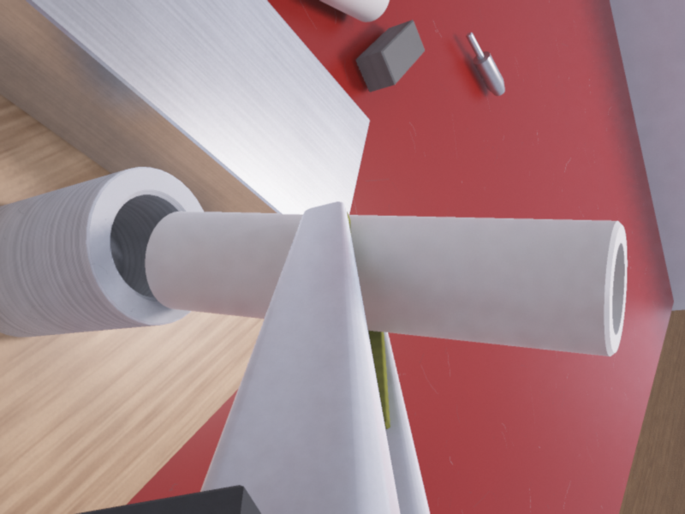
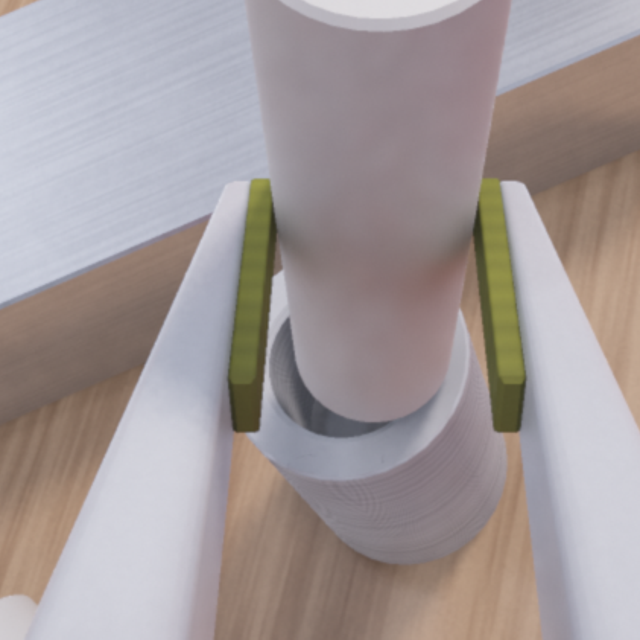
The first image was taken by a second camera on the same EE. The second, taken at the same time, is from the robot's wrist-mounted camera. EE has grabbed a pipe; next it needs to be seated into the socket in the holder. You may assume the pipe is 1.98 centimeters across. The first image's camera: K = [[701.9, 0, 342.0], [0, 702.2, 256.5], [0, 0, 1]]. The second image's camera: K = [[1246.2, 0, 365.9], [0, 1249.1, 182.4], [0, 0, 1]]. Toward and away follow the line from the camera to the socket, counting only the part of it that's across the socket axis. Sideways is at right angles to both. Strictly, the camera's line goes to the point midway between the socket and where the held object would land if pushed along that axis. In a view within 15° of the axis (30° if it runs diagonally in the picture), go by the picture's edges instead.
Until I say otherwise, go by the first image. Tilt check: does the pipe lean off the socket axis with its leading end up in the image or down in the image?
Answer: up
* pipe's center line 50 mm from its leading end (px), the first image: (408, 275)
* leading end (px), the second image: (373, 346)
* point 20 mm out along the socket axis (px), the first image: (228, 232)
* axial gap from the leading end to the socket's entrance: 0.36 cm
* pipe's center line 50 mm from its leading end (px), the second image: (375, 149)

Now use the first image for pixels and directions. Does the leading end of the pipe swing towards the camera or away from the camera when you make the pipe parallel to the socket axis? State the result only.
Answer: away

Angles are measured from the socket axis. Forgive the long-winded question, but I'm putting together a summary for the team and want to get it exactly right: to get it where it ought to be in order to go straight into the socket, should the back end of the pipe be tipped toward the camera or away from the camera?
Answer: Toward
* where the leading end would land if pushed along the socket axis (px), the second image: (378, 356)
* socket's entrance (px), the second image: (345, 356)
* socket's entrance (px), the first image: (156, 245)

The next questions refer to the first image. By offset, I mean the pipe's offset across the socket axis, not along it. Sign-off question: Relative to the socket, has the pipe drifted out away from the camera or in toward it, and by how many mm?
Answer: Out away from the camera, 2.1 mm

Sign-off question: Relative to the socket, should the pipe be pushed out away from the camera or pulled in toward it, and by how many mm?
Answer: In toward the camera, 2.1 mm
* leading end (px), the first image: (180, 260)
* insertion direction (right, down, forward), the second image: [0.20, 0.48, 0.85]

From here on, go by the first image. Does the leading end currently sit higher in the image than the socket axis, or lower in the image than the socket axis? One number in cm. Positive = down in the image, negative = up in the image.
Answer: 0.38

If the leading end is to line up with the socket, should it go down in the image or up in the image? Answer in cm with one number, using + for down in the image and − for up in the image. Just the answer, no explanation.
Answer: -0.38
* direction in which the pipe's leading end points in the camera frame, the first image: [-0.88, -0.05, 0.47]
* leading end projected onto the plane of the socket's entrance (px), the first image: (168, 262)
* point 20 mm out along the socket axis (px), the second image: (309, 294)

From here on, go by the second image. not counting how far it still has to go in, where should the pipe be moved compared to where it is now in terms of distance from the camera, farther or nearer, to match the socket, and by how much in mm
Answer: farther, 2.3 mm

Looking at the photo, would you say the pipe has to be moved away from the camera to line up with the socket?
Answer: Yes

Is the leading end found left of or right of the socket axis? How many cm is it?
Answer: right, 0.37 cm

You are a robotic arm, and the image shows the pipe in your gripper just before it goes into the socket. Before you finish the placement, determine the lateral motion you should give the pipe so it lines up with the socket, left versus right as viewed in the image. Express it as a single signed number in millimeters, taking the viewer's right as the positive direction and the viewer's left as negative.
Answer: -3.7 mm
